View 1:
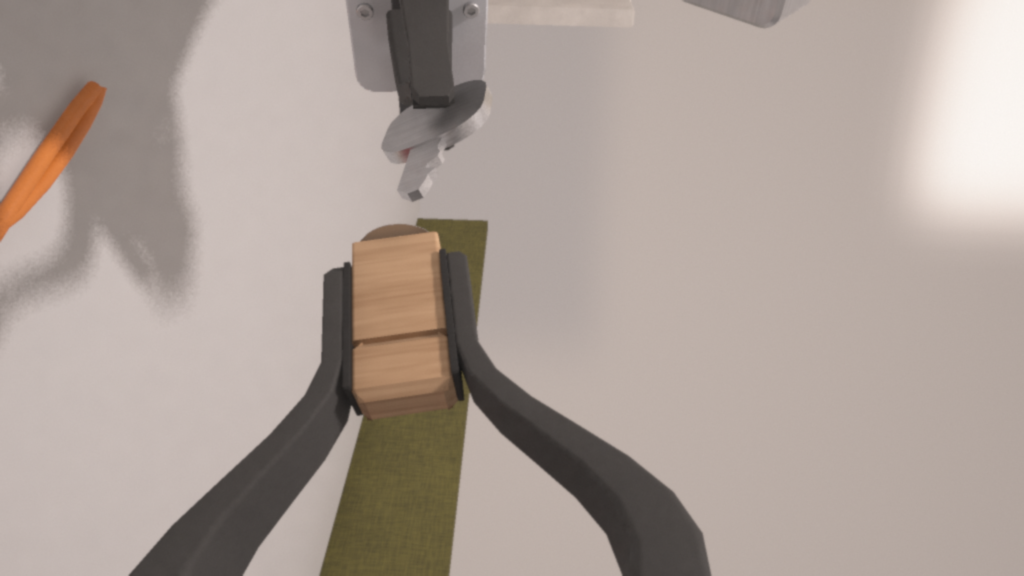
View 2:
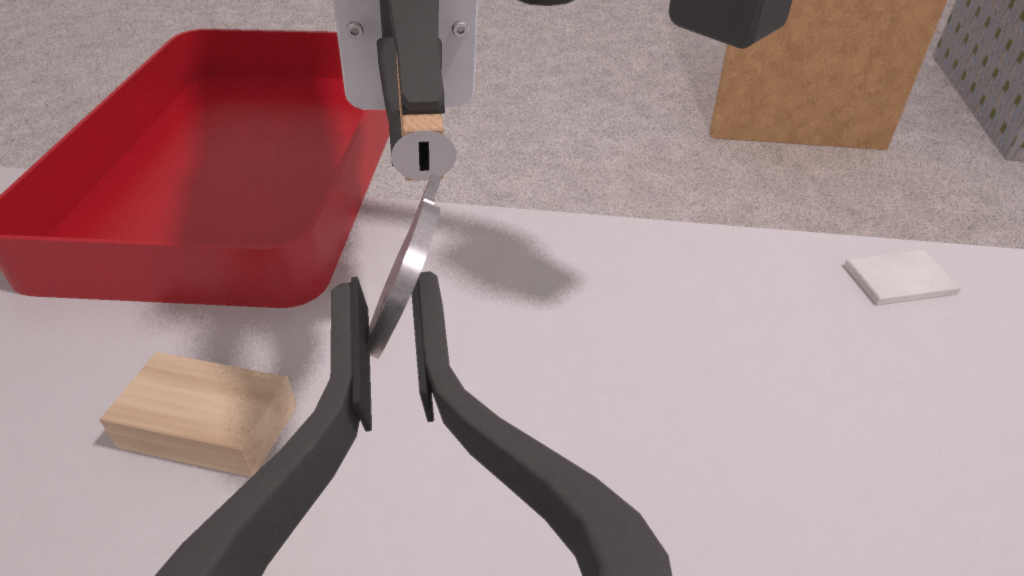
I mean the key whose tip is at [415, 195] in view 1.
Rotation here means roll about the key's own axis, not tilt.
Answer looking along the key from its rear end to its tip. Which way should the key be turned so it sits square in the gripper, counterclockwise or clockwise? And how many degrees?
29 degrees counterclockwise

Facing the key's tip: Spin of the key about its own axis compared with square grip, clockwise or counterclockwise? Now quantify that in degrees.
29 degrees counterclockwise
